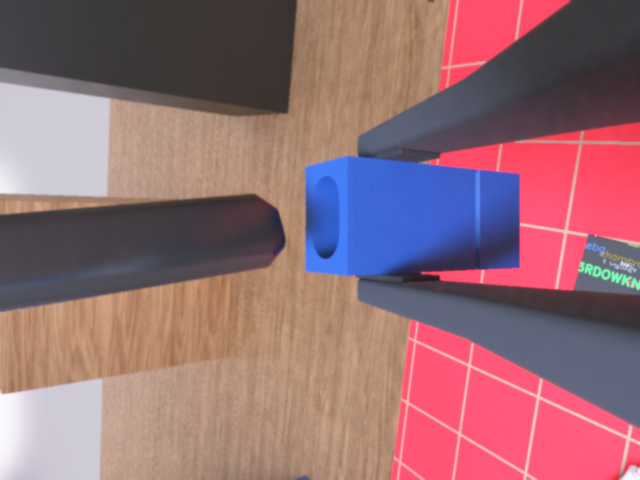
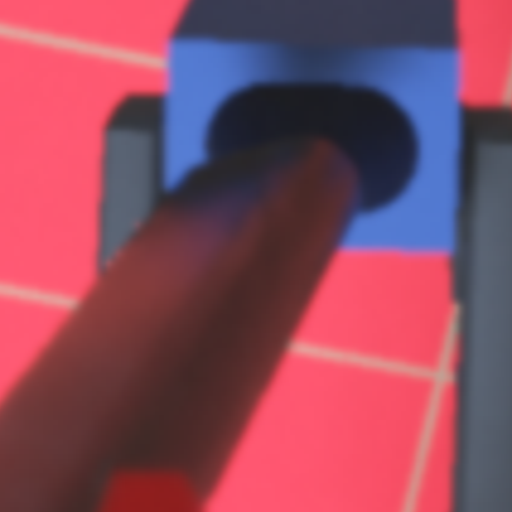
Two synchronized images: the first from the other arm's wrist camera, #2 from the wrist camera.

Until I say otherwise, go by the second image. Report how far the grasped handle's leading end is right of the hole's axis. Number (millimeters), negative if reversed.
-2.4
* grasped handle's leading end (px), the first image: (277, 228)
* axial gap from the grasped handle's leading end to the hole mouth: 11.2 mm
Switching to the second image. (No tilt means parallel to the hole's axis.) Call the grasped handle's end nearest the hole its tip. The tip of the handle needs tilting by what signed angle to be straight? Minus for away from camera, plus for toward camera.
-2°
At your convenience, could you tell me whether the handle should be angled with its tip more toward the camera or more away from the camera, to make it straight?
Away
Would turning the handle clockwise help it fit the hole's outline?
Yes.
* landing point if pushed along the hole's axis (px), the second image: (282, 148)
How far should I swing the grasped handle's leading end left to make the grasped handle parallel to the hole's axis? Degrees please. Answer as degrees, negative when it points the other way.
+7
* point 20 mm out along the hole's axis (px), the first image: (236, 215)
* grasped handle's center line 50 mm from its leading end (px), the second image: (103, 447)
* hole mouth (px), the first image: (325, 217)
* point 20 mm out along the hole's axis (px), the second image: (298, 223)
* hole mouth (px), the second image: (312, 149)
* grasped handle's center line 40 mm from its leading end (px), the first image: (54, 256)
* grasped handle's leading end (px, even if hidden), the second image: (273, 187)
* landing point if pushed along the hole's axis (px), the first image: (325, 228)
